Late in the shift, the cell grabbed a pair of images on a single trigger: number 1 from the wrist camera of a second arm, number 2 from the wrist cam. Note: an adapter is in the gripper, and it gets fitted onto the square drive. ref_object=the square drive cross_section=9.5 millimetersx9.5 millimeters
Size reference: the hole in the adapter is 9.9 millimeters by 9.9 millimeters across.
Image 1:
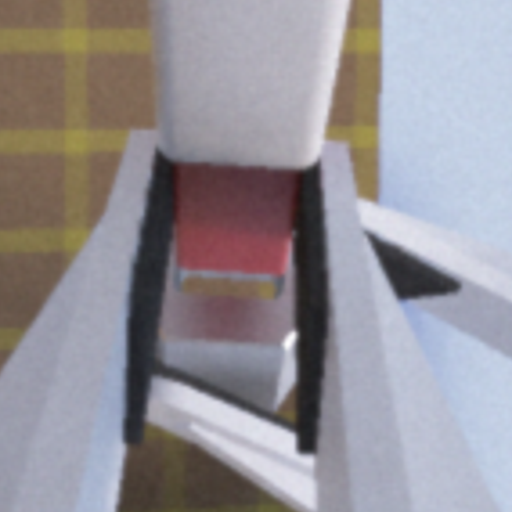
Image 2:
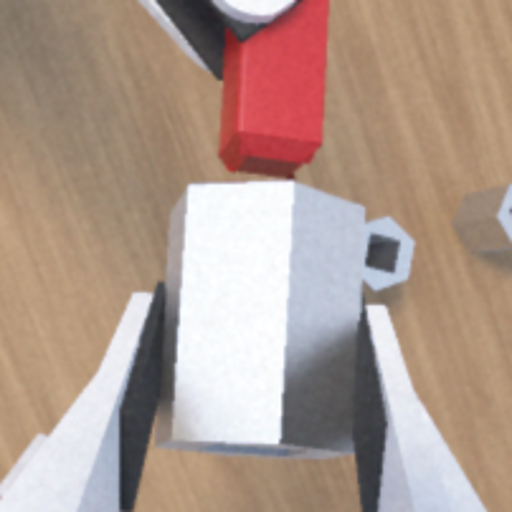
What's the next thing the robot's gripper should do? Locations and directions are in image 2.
It's lined up and straight, so guide it straight on.
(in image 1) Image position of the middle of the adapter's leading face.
(230, 243)
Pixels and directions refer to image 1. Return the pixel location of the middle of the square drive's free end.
(233, 226)
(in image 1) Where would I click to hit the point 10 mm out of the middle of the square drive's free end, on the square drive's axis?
(231, 262)
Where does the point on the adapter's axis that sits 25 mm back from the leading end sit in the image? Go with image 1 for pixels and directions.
(226, 320)
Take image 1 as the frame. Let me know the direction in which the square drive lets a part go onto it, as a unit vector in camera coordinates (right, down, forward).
[0.02, -0.34, -0.94]
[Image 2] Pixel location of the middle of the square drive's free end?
(268, 167)
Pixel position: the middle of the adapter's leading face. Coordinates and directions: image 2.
(265, 208)
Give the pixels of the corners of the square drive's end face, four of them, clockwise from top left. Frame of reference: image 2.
(241, 151), (313, 161), (293, 182), (225, 173)
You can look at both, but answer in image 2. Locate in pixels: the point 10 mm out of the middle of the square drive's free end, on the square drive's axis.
(263, 257)
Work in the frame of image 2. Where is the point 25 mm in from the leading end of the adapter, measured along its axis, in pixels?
(252, 439)
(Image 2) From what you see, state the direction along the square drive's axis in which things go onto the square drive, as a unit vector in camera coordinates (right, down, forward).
[0.05, -0.99, 0.15]
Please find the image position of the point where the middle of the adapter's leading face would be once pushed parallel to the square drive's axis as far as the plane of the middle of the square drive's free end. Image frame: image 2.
(267, 167)
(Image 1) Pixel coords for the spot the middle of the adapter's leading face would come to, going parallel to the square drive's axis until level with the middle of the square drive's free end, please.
(231, 227)
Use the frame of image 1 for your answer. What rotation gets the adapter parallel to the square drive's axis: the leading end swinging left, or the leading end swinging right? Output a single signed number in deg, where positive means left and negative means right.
0
